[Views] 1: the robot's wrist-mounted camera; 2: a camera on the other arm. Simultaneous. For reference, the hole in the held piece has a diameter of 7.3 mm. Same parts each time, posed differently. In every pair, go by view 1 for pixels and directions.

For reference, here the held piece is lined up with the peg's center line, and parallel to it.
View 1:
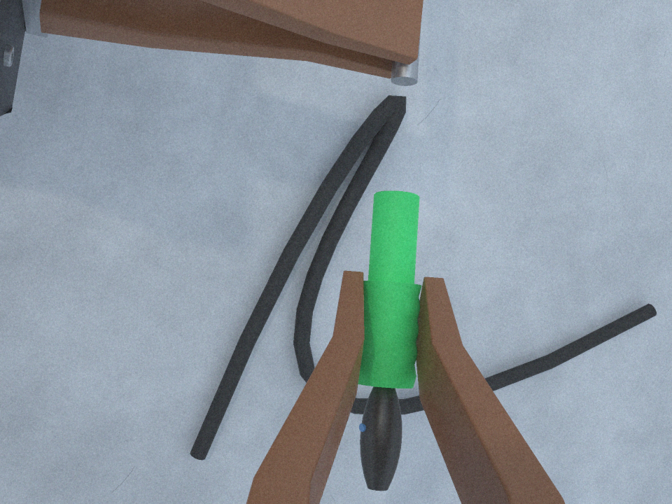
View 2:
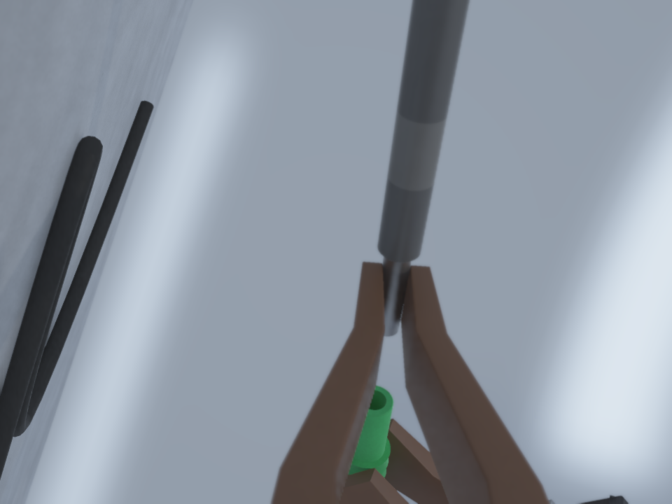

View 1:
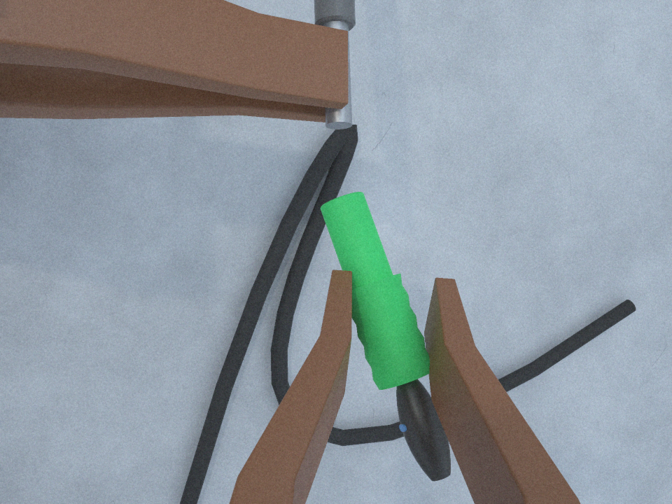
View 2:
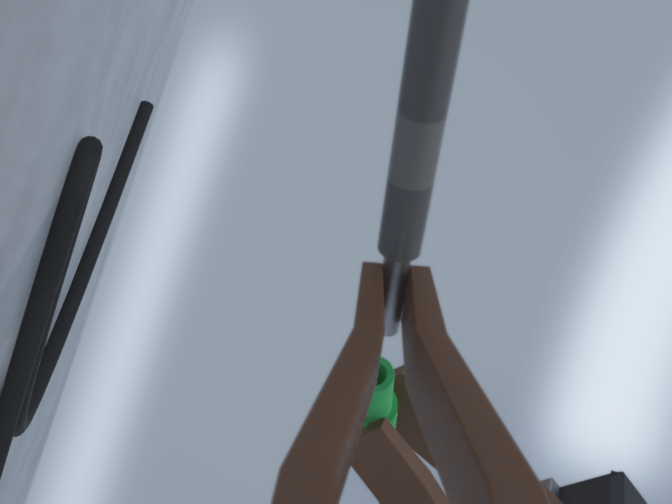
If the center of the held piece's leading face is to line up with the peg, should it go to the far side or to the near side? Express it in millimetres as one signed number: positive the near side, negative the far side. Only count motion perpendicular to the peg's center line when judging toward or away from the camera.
+1
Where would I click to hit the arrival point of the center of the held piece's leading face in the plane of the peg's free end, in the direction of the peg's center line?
(338, 126)

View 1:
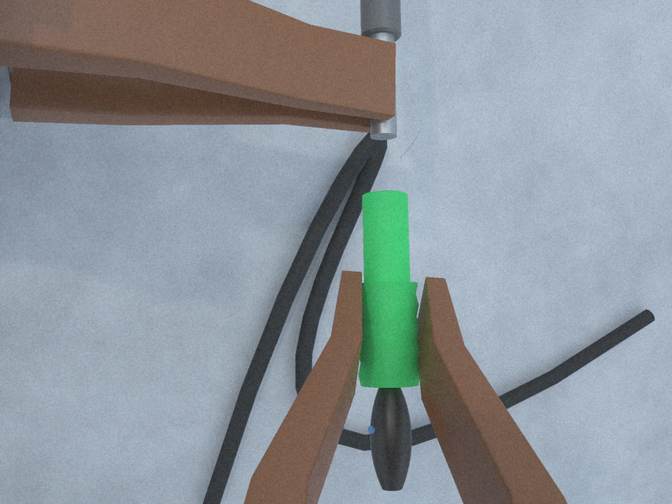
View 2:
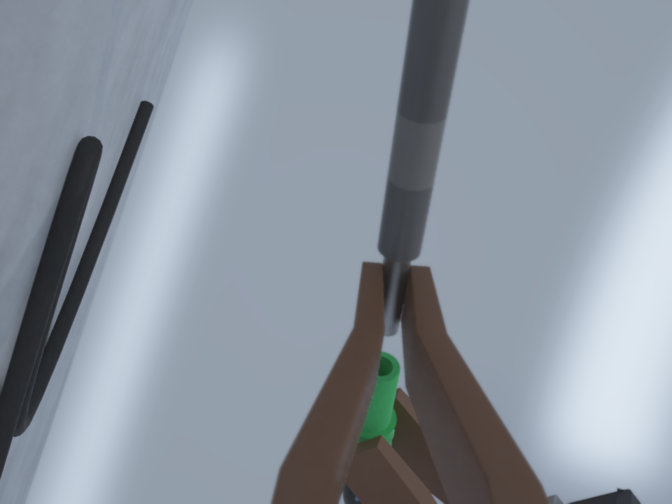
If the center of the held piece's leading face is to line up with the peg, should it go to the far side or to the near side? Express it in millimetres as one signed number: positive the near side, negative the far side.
0
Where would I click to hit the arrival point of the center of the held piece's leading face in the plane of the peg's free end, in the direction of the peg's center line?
(383, 136)

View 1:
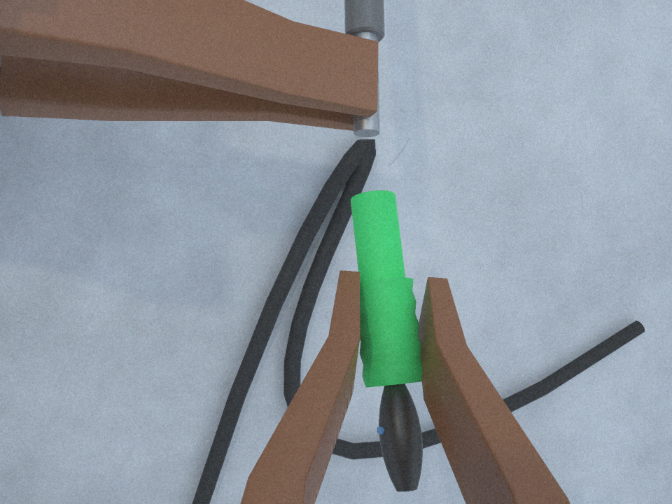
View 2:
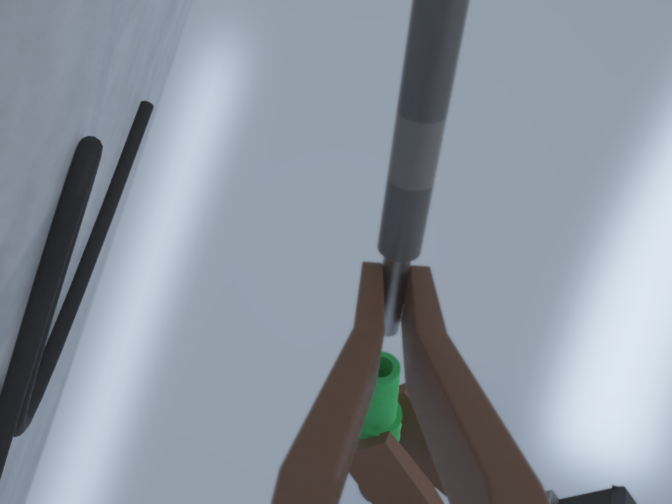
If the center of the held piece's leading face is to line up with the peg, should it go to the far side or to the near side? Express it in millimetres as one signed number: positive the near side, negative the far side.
0
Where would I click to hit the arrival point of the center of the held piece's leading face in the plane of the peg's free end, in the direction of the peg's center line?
(371, 133)

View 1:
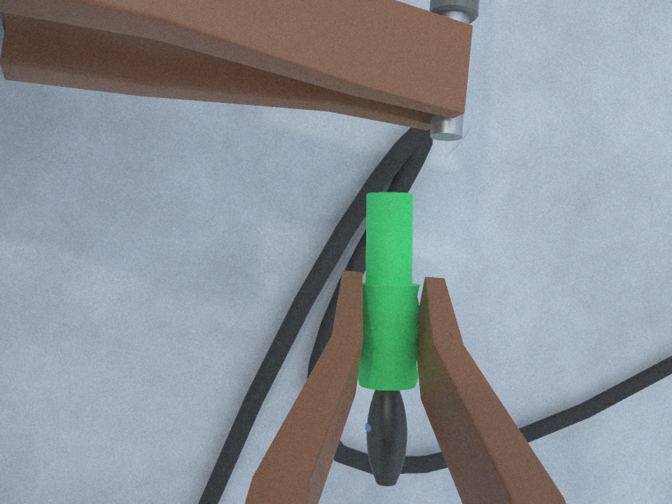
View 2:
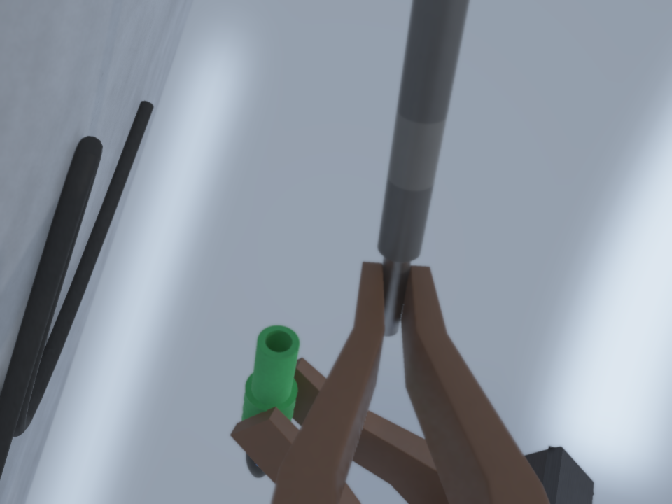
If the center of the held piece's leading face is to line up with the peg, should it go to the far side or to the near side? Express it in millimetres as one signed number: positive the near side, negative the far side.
+25
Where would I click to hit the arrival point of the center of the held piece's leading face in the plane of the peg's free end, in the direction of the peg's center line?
(392, 159)
